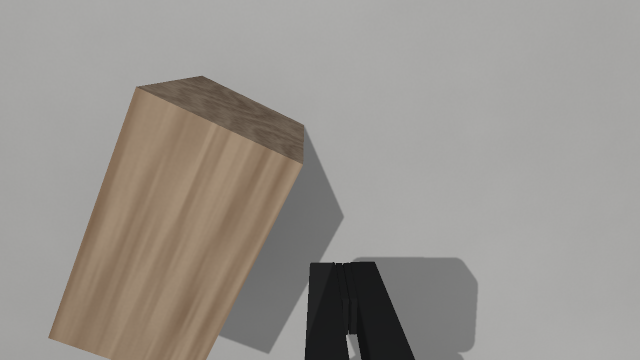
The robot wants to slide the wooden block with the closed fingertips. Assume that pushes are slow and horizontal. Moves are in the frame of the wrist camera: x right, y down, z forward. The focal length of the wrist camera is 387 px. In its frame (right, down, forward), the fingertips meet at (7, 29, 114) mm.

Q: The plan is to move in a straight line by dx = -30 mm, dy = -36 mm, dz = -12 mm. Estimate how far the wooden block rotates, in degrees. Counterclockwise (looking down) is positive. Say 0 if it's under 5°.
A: 39
